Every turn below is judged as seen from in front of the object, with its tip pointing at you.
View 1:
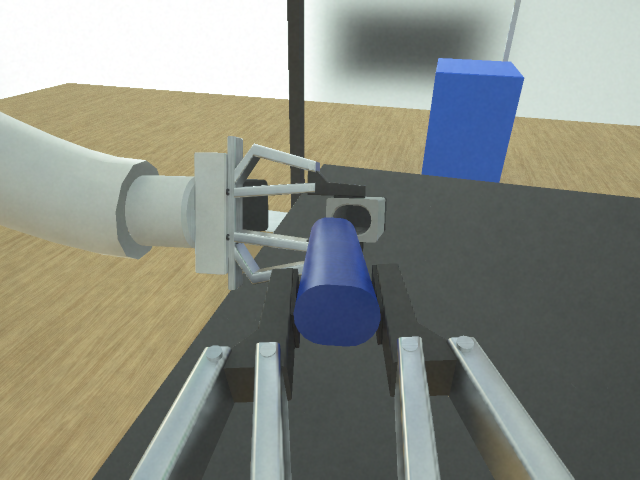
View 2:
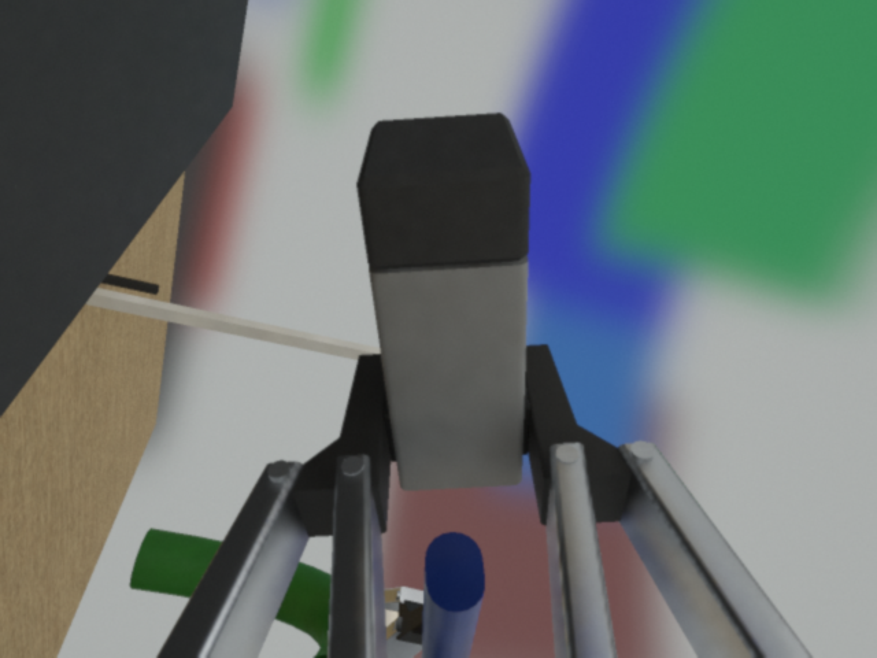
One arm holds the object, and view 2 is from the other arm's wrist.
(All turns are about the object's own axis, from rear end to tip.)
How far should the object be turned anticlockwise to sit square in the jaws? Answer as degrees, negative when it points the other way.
-6
